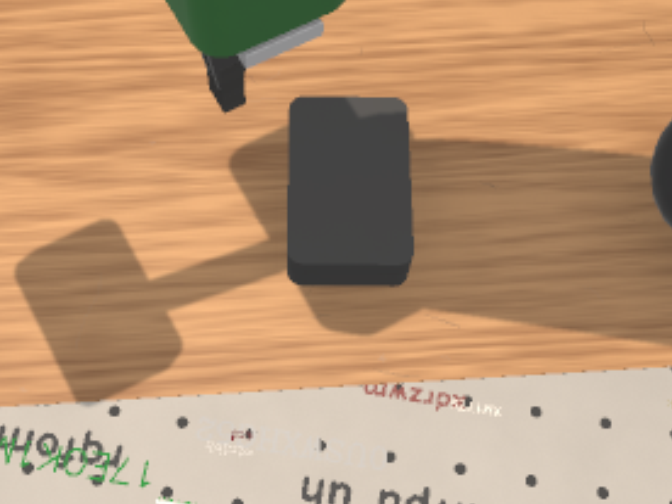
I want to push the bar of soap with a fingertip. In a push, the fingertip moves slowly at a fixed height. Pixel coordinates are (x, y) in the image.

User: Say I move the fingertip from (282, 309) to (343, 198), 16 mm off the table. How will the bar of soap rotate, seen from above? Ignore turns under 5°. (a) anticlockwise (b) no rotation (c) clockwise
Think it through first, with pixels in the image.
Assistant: In the image, it goes mostly up.
The center of mass is at (348, 190). Projected to the push's height, it's at (348, 185).
The push's line passes through the center of mass.
Pushing up, through the center of mass, slides it with almost no turn.
Answer: b
